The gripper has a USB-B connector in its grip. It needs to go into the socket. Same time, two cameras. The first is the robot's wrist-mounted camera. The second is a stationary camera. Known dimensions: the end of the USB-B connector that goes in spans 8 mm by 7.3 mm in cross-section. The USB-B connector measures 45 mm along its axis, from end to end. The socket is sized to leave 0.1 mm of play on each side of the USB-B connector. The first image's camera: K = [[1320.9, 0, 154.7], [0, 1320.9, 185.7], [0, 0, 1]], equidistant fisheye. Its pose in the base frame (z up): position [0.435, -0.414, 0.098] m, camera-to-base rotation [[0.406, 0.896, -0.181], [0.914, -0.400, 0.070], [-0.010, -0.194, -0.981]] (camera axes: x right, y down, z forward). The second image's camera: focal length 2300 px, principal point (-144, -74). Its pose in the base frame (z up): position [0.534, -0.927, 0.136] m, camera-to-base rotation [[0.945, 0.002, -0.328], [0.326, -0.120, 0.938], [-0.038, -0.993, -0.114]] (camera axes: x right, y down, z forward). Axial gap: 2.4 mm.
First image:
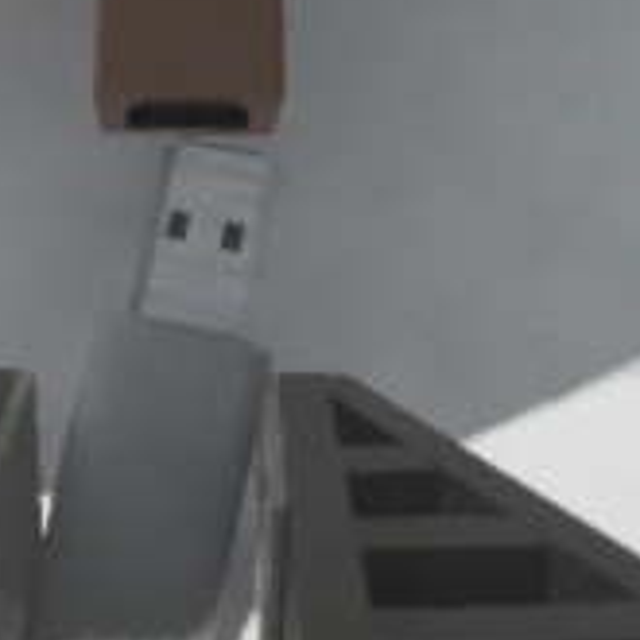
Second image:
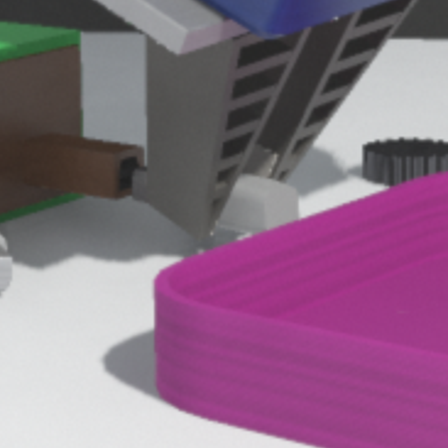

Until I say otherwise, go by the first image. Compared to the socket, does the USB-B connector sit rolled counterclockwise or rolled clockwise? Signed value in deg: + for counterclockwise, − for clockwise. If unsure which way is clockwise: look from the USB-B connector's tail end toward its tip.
+3
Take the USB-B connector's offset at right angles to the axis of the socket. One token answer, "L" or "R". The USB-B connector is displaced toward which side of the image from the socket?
R
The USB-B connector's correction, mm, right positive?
-2.4 mm
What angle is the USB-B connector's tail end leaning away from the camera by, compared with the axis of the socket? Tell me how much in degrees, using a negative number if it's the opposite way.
-1
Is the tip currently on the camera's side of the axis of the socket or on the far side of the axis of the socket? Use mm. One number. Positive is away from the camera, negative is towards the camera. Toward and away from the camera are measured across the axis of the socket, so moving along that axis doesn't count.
+2.2
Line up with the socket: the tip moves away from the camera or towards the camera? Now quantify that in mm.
2.2 mm towards
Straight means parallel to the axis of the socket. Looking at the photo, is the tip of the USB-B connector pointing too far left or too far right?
It's pointing too far right.
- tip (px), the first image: (223, 158)
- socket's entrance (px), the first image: (188, 115)
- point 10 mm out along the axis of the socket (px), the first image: (186, 267)
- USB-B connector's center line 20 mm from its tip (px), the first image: (159, 455)
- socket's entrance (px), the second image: (129, 172)
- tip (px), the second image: (143, 181)
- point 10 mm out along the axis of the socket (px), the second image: (163, 178)
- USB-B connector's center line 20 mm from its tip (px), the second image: (202, 193)
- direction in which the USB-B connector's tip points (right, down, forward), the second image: [-0.57, -0.05, 0.82]
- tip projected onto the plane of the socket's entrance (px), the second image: (135, 179)
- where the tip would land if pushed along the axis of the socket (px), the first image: (223, 123)
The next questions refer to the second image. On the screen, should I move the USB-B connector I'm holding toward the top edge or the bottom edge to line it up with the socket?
top
